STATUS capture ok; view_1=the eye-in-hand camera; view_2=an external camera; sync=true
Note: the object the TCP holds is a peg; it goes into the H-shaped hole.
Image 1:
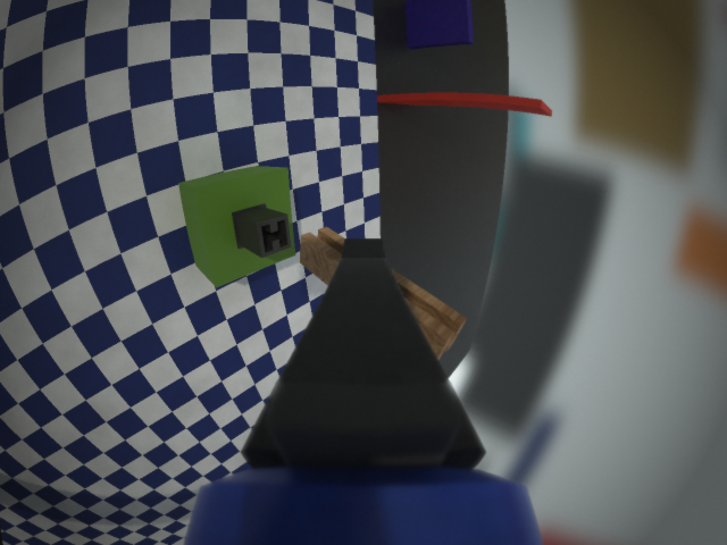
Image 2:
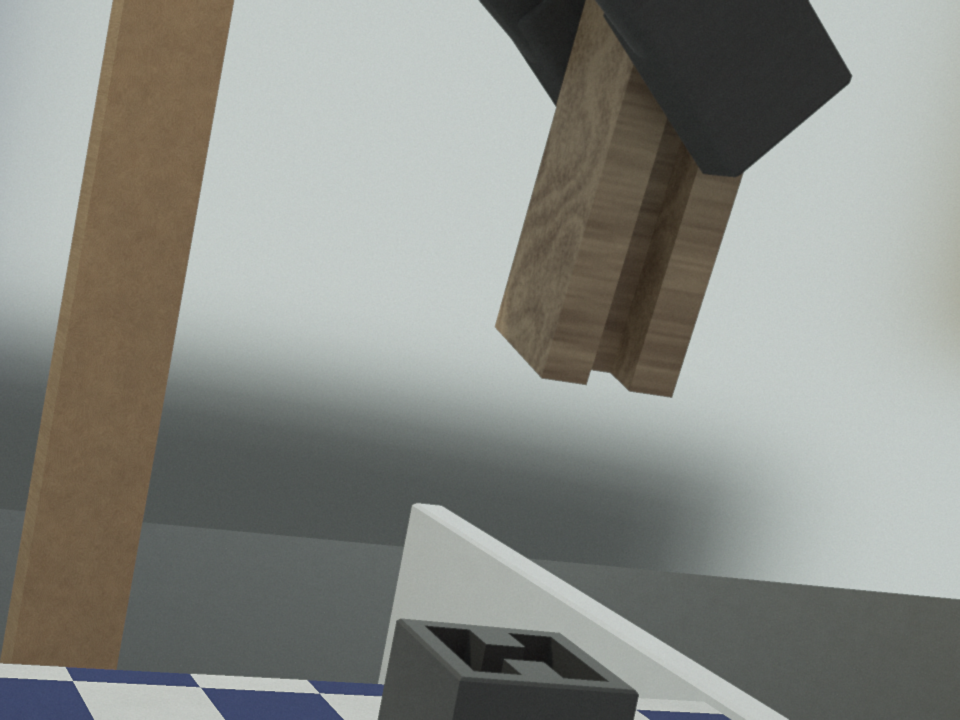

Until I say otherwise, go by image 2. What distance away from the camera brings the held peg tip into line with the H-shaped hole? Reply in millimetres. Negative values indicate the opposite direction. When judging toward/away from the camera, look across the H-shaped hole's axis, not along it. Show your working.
Image 2: tip at (581, 361), H-shaped hole at (514, 653)
Image 1: tip at (313, 244), H-shaped hole at (275, 236)
Let g be the gap along the axis, d the offset away from image 2's camera, and s the offset to the right in image 2
s ≈ 1.0 mm
In image 2 it looks 35.5 mm out along the axis: 0.97 g + 0.25 d = 35.5
In image 1 it looks -3.8 mm across the axis (down is positive): -0.98 d - 0.18 s = -3.8
Solving: g = 35.6 mm, d = 3.7 mm
Final answer: -3.7

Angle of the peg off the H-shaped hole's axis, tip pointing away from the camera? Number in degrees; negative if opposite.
12

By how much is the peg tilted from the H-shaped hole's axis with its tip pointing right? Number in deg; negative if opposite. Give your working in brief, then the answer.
Tip at (581, 361)
20 mm back along its center line: (628, 204)
If it were straight, that would be at (613, 198)
The difference has a component of 15.2 px right
At about 8.47 px/mm, that's 15.2 / 8.47 = 1.8 mm
Its rear end leans asin(1.8 / 20) = 5° that way, so its tip points left
Final answer: -5
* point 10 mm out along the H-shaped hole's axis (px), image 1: (283, 239)
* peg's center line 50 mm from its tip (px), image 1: (383, 295)
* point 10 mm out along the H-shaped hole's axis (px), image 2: (530, 572)
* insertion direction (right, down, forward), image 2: [-0.19, 0.98, 0.09]
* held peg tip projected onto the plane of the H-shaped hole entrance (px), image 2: (524, 647)
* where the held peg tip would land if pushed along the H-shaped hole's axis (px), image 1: (277, 230)

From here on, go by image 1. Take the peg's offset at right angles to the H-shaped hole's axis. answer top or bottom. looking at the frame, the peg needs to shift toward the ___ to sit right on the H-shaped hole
bottom

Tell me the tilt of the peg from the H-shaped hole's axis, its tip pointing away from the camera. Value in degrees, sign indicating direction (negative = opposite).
-7

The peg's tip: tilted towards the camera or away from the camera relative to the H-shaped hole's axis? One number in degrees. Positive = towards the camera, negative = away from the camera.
7
